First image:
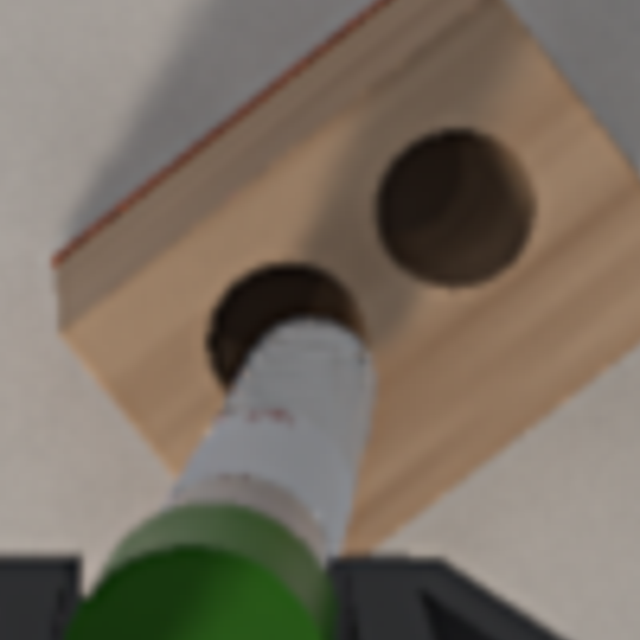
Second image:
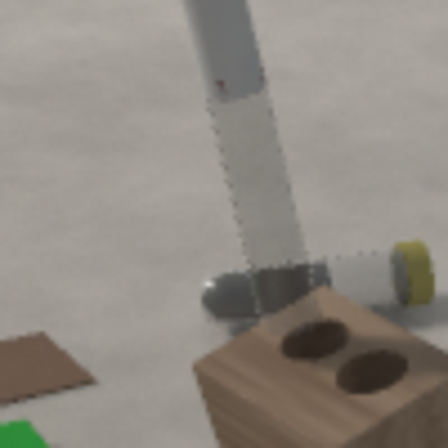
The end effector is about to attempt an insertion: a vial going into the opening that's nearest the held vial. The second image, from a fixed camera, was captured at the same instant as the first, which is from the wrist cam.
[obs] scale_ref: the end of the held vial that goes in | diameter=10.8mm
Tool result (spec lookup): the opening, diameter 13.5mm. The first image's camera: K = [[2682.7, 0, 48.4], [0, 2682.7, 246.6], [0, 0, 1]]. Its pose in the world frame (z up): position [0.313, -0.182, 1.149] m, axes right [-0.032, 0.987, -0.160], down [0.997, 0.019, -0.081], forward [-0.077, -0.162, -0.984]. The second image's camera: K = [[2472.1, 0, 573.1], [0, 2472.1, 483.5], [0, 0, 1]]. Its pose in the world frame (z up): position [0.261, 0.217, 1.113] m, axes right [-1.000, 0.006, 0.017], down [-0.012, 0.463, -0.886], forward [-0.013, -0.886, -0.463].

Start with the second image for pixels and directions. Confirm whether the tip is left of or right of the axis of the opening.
left
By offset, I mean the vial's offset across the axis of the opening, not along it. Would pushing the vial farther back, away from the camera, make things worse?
No
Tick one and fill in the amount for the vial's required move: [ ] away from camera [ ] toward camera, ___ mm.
Away from camera, 1.0 mm
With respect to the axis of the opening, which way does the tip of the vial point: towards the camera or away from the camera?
towards
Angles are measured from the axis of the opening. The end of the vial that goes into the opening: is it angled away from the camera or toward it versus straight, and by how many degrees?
Toward the camera, 9°
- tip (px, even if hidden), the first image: (312, 385)
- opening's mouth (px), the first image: (286, 340)
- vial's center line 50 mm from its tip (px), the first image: (262, 507)
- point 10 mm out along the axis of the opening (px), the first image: (297, 360)
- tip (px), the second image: (292, 324)
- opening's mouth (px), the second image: (315, 340)
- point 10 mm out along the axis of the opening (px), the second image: (302, 295)
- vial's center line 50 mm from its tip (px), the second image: (229, 63)
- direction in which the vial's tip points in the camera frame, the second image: [0.17, 0.87, 0.46]
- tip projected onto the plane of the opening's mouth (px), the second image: (299, 347)
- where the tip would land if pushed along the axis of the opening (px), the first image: (306, 374)
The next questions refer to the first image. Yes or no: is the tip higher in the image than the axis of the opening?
no
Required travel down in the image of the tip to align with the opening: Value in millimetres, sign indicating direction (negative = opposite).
-2.9
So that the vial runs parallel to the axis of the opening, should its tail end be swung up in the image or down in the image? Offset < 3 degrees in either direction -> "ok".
ok
